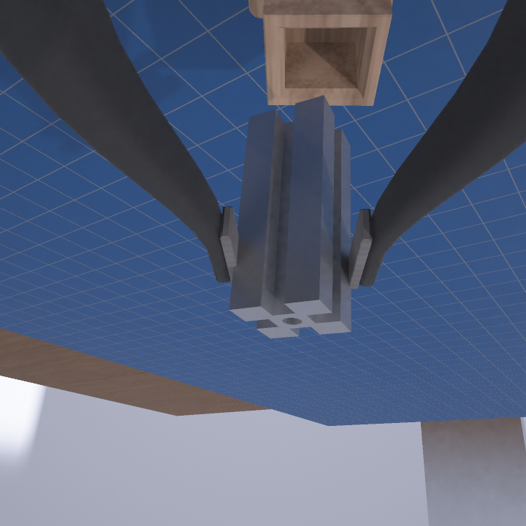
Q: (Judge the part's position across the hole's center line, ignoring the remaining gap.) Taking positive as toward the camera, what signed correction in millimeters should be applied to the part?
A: +5.0 mm
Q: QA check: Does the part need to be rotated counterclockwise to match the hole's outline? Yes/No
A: No
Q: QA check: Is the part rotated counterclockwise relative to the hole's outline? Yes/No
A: Yes
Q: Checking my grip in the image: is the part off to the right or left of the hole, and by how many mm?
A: Left, 5.6 mm
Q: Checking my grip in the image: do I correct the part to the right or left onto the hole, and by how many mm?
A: Right, 5.6 mm
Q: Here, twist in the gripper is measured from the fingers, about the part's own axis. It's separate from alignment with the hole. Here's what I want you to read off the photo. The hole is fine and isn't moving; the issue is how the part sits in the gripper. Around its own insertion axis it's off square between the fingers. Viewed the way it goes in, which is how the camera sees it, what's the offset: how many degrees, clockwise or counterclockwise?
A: 24 degrees counterclockwise
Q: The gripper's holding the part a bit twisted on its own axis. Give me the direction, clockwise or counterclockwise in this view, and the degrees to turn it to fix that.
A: Clockwise, 24°
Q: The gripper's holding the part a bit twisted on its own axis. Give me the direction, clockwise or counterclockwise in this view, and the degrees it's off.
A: Counterclockwise, 24°
